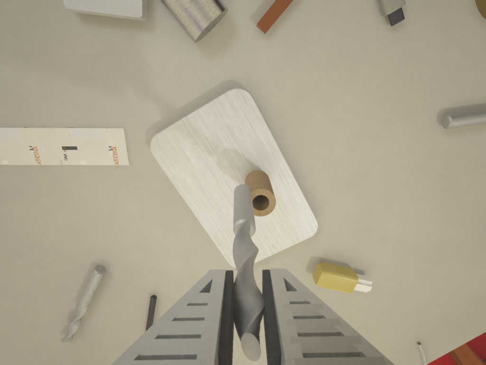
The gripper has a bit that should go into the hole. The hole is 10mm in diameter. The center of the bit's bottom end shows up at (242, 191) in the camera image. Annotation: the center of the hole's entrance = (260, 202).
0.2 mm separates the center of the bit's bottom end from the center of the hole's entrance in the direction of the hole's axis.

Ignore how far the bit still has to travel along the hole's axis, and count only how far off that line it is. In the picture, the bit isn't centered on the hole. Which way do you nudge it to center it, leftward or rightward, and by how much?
Rightward, 10.0 mm
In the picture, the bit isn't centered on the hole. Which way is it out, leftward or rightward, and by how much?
Leftward, 10.0 mm
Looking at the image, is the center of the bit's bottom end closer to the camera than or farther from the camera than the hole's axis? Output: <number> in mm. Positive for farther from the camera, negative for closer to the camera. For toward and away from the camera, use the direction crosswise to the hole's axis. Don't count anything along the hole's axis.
-8.4
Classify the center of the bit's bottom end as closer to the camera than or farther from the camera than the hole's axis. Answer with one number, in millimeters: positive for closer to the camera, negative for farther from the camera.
8.4
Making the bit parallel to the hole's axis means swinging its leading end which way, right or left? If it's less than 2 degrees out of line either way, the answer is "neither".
neither
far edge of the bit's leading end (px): (243, 197)
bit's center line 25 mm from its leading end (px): (243, 211)
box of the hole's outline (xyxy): [252, 195, 269, 210]
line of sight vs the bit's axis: 23 degrees
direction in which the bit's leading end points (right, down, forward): [-0.02, -0.35, 0.94]
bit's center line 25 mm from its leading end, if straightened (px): (242, 211)
